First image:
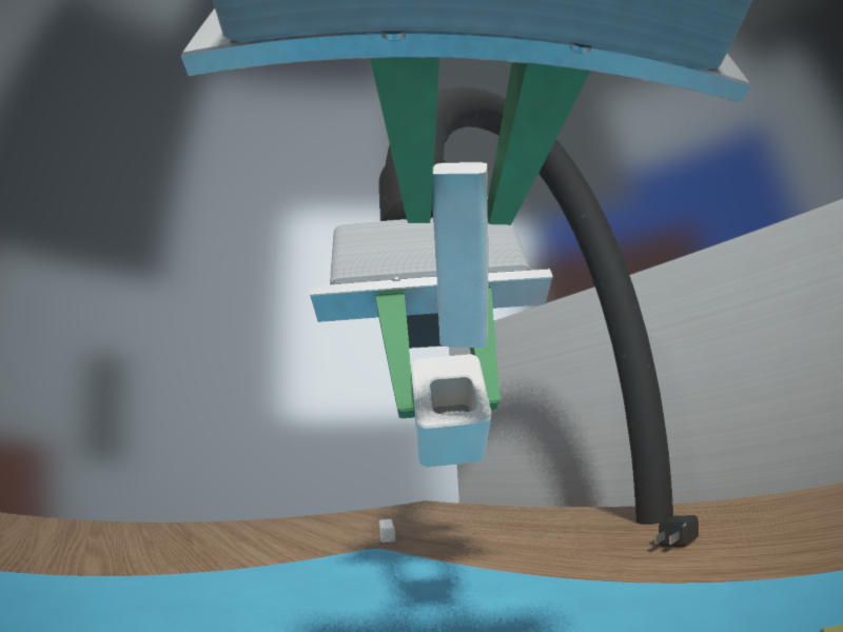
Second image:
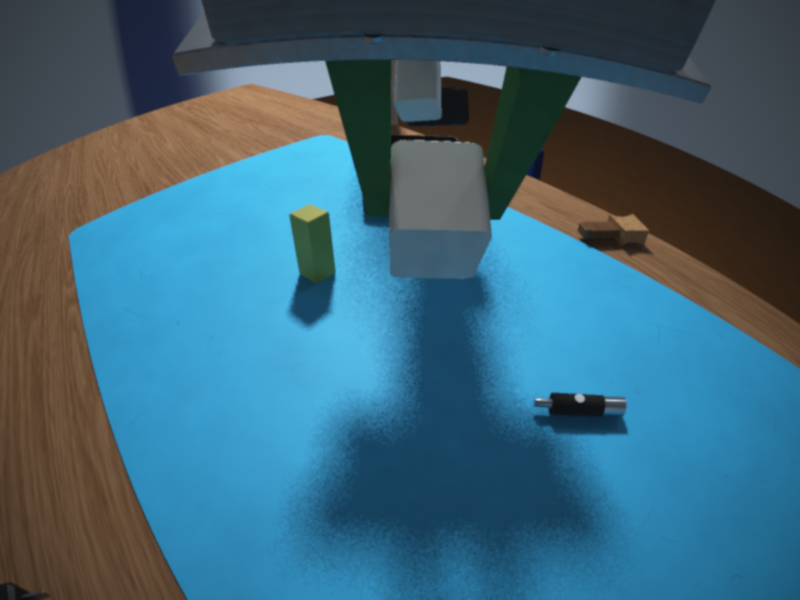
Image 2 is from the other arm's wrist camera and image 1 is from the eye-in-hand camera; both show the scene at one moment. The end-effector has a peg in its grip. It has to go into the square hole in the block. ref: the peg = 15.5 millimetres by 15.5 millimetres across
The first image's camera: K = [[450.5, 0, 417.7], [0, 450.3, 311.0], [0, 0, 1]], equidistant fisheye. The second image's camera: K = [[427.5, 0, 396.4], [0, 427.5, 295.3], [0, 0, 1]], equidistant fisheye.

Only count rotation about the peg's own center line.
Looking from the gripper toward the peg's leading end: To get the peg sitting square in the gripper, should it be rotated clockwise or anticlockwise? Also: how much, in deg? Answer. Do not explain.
Anticlockwise, 9.8°
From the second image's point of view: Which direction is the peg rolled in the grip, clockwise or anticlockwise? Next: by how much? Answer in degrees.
Anticlockwise, 9.8°
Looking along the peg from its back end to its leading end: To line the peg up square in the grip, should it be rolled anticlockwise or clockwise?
Anticlockwise
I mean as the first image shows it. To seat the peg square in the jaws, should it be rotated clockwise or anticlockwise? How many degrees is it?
Anticlockwise, 9.8°
